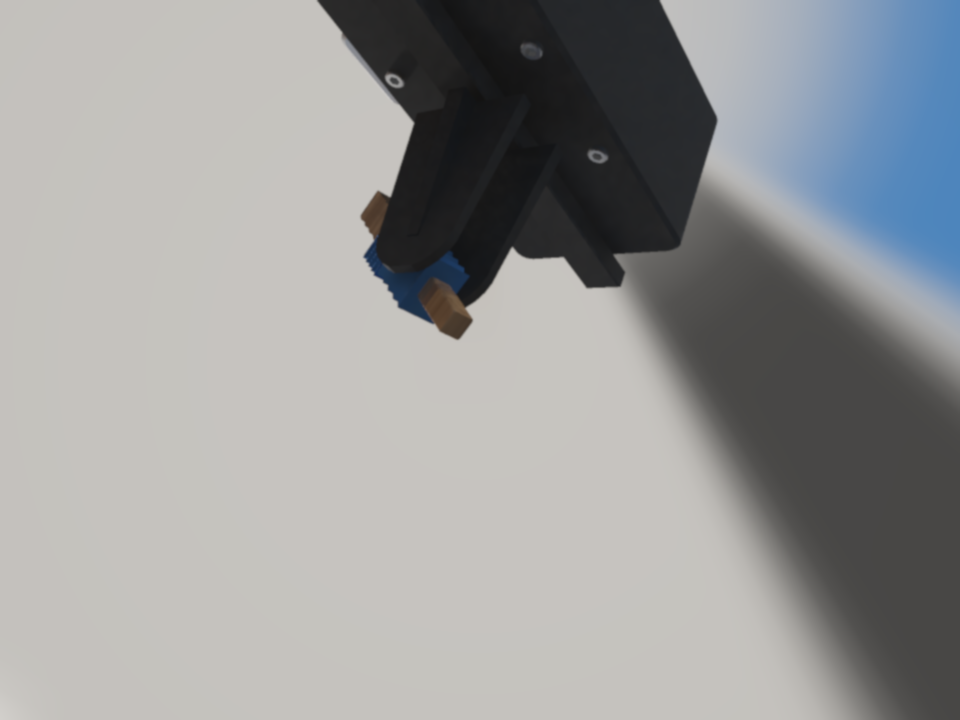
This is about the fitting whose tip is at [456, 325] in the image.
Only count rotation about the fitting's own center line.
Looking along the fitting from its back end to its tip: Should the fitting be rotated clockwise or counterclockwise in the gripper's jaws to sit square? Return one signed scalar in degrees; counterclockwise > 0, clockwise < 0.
17
